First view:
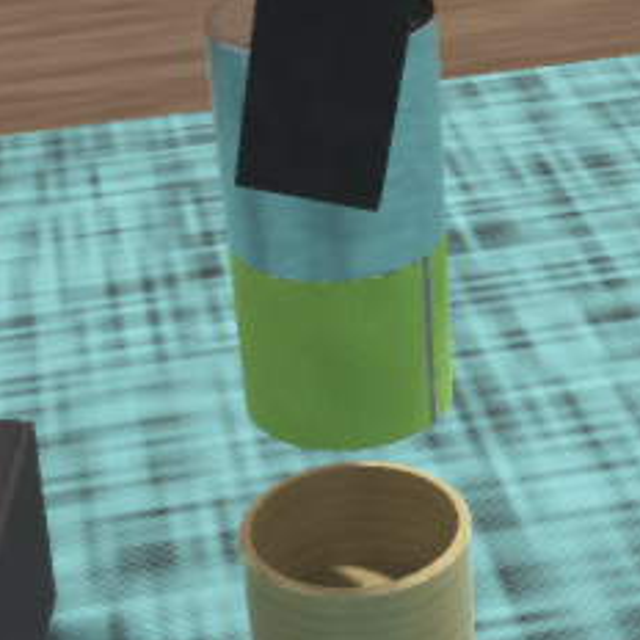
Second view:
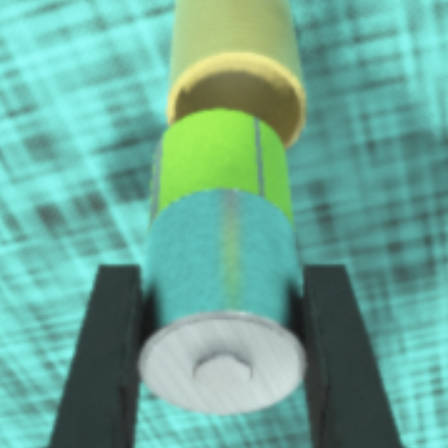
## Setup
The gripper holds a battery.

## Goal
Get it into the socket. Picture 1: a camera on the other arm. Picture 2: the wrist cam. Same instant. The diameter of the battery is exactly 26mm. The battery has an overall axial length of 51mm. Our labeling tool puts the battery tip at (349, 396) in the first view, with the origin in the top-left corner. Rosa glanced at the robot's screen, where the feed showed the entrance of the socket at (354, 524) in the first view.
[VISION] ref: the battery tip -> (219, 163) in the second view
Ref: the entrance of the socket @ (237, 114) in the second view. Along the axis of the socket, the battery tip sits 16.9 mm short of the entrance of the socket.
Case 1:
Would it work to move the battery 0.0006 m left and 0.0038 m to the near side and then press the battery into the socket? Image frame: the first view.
Yes. It's already straight, so go ahead.
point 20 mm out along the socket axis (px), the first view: (343, 391)
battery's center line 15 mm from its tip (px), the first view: (341, 290)
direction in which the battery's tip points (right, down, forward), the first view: [0.05, 0.84, 0.55]
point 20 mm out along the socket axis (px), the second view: (239, 173)
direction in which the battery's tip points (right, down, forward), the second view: [0.00, -0.72, 0.69]
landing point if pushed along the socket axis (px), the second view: (219, 113)
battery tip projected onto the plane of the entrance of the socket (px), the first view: (357, 507)

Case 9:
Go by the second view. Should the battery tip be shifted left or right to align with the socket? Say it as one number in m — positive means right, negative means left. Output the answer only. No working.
0.0038

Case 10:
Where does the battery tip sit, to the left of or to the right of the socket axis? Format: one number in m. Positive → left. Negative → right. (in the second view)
0.0038
